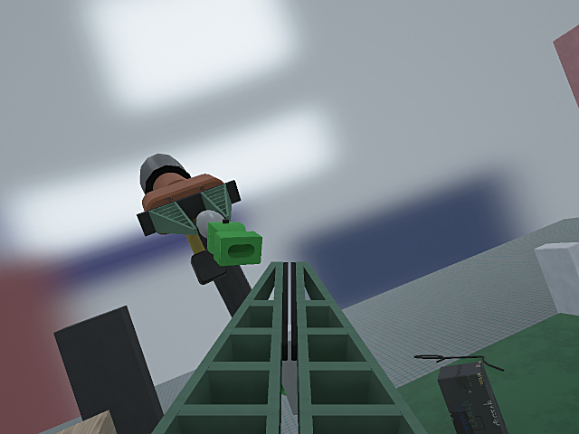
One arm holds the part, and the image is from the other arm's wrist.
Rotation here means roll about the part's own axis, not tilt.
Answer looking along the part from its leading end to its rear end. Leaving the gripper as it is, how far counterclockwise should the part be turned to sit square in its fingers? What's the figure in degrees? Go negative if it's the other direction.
21

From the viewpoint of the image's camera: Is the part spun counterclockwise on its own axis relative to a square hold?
no

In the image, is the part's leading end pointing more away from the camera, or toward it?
toward

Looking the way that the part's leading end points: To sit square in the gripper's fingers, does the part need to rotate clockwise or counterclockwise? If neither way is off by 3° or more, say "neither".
clockwise
